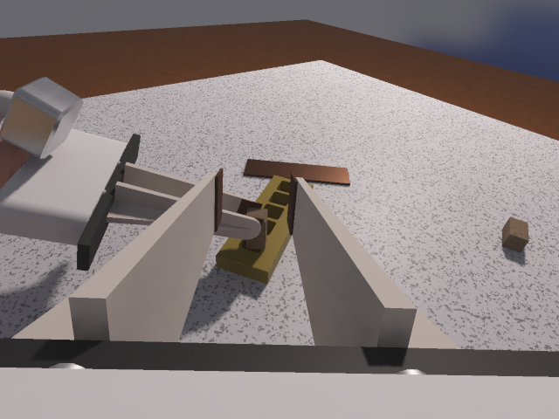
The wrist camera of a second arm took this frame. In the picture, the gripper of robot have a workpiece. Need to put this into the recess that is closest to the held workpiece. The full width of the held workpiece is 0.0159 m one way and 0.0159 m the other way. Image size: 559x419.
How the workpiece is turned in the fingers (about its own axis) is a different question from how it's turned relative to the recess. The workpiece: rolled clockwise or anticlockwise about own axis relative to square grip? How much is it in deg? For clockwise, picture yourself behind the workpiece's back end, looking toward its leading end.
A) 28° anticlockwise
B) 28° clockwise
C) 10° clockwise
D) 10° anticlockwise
C
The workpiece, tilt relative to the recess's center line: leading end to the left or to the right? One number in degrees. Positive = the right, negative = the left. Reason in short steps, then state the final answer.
Leading end at (256, 242)
30 mm back along its center line: (256, 215)
If it were straight, that would be at (257, 214)
The difference has a component of 0.5 px to the left
At about 1.28 px/mm, that's 0.5 / 1.28 = 0.4 mm
Its back end leans asin(0.4 / 30) = 1° that way, so its leading end points to the right
=> 1
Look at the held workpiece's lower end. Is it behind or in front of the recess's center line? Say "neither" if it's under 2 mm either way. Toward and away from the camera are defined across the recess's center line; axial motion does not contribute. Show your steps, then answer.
Leading end at (256, 242), recess at (252, 242)
Gap along the axis ≈ 1.4 mm
Pushed straight in, it lands at (256, 243)
Its miss has a component of 0.9 px toward the viewer
Scale that way ≈ 0.84 px/mm
Offset = 0.9 / 0.84 = 1.1 mm
=> neither
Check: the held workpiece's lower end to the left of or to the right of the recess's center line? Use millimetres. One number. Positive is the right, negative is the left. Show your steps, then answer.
Leading end at (256, 242), recess at (252, 242)
Gap along the axis ≈ 1.4 mm
Pushed straight in, it lands at (256, 243)
Its miss has a component of 3.6 px to the right
Scale that way ≈ 1.19 px/mm
Offset = 3.6 / 1.19 = 3.0 mm
=> 3.0
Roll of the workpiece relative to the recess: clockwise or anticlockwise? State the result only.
Anticlockwise
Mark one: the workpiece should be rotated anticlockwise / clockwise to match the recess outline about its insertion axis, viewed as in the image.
clockwise
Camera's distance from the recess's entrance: 27.3 cm
